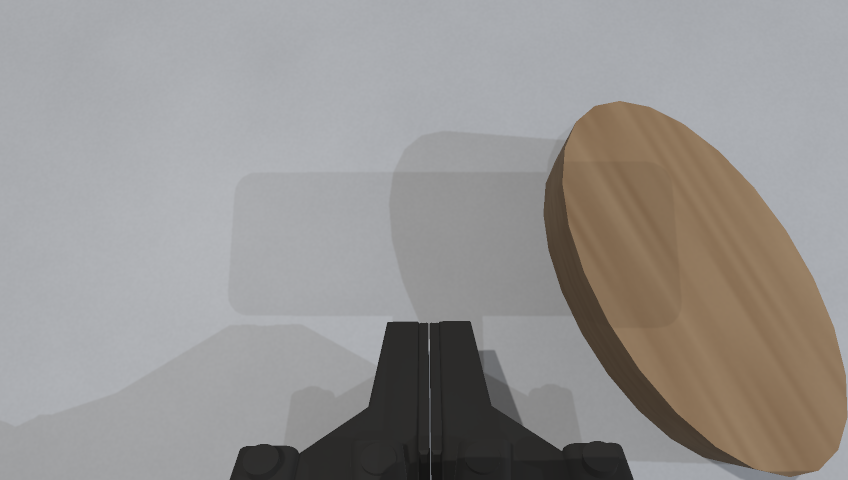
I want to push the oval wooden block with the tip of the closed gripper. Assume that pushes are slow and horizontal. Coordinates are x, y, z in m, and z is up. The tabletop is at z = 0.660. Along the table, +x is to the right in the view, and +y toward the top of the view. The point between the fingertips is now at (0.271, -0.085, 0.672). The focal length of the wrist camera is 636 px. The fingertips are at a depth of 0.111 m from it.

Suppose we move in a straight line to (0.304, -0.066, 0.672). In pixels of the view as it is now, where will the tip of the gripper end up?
(615, 251)

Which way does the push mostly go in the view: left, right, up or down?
right

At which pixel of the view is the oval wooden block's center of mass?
(677, 285)

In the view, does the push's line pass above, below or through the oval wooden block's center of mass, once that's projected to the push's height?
Above it

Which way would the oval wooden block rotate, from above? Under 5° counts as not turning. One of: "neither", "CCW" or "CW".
CW
